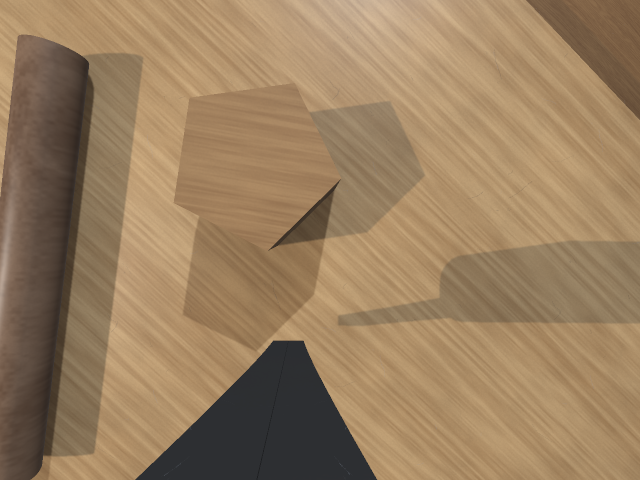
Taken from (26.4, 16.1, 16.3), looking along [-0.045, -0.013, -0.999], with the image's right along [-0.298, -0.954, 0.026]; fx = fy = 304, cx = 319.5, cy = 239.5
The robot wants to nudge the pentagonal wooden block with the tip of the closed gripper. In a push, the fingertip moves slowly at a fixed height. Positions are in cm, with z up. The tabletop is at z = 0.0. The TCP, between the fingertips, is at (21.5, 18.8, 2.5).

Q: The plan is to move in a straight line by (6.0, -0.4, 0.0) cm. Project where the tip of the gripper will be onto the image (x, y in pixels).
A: (256, 218)

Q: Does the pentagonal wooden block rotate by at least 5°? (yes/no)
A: no

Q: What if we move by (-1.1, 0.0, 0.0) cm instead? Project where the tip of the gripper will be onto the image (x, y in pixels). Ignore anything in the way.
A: (295, 367)

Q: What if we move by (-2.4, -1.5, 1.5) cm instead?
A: (337, 401)

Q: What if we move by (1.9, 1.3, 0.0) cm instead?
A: (248, 315)

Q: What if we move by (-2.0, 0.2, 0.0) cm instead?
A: (297, 387)

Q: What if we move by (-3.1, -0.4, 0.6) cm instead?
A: (317, 412)
